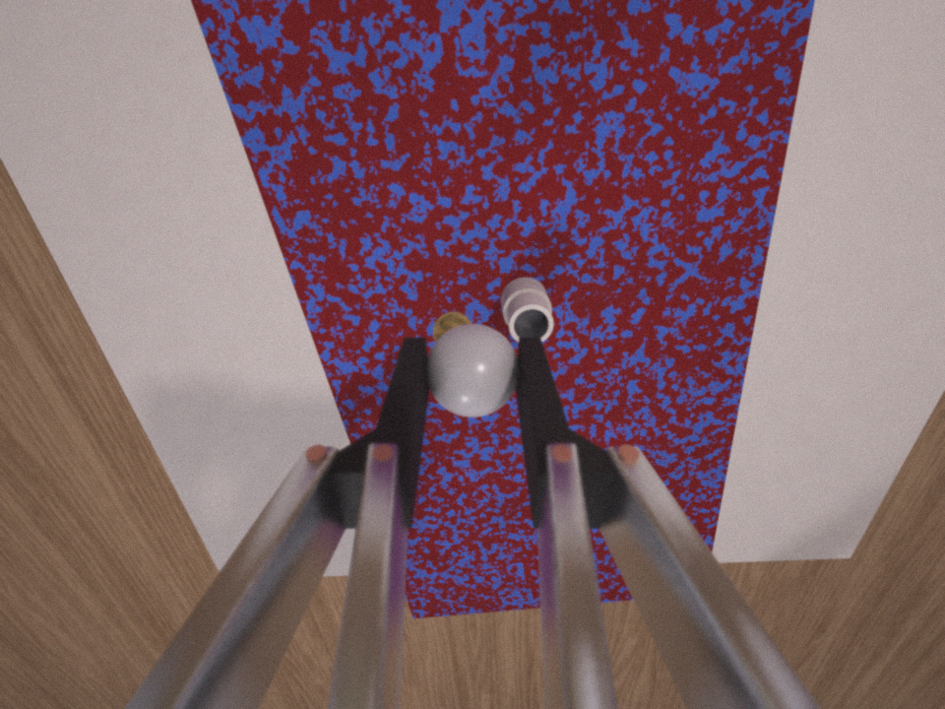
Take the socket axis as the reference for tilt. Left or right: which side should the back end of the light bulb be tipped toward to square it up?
Left

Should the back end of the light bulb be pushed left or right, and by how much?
Left, 13°

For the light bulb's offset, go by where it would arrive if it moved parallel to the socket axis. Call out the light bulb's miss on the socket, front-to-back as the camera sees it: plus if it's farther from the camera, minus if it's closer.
-22.9 mm

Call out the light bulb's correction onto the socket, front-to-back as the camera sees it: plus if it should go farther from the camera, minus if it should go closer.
+22.9 mm

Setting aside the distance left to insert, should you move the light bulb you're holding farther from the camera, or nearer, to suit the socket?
Farther

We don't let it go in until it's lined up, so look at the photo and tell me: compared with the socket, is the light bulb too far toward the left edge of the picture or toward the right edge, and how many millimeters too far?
Toward the left edge, 35.9 mm

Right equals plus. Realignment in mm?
35.9 mm

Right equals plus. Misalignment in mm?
-35.9 mm

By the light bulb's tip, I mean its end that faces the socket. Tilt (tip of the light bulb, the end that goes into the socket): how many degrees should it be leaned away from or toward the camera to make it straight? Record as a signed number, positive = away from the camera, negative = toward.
-2°

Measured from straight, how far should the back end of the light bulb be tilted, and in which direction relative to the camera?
2°, away from the camera
